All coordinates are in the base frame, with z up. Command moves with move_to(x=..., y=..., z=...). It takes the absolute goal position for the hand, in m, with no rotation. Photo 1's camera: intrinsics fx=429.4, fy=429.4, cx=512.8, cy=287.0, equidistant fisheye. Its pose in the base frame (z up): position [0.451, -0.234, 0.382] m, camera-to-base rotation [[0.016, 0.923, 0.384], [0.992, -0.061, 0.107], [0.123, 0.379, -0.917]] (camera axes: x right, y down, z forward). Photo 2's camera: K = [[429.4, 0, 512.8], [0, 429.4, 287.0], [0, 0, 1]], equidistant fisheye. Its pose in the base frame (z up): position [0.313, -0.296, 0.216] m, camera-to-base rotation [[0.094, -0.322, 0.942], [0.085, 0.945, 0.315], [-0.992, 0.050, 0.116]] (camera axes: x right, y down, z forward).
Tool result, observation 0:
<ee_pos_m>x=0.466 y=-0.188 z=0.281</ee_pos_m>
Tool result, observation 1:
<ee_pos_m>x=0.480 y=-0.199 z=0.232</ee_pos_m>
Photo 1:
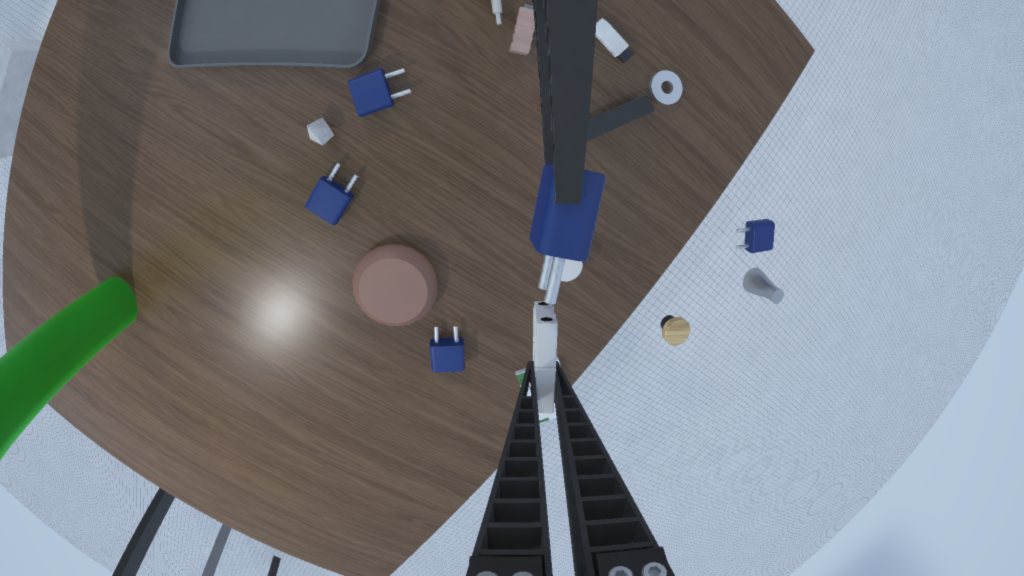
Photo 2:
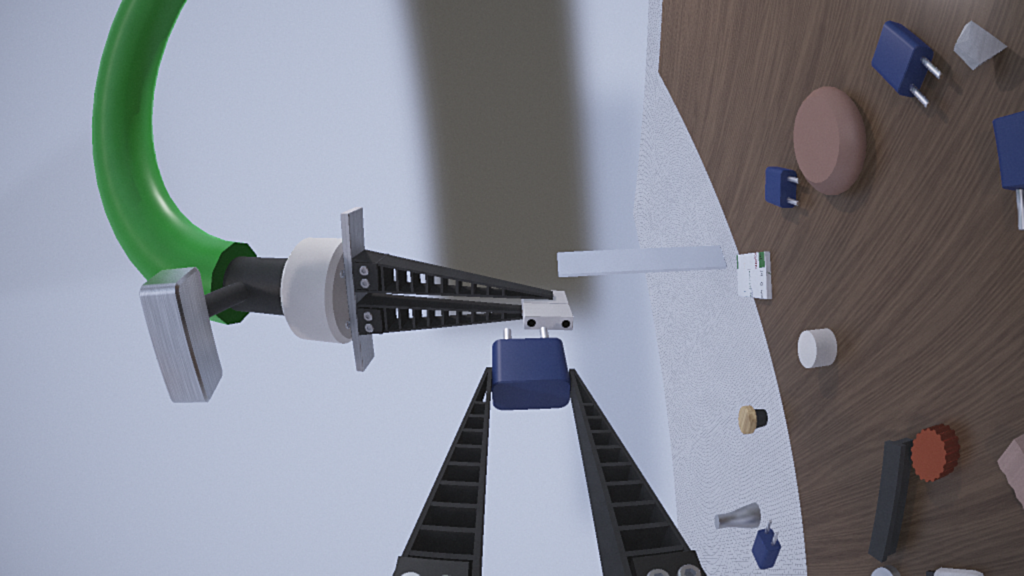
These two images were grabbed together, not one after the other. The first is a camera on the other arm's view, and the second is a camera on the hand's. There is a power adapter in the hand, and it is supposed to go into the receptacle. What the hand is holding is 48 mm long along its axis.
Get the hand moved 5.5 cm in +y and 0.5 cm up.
move_to(x=0.480, y=-0.144, z=0.237)
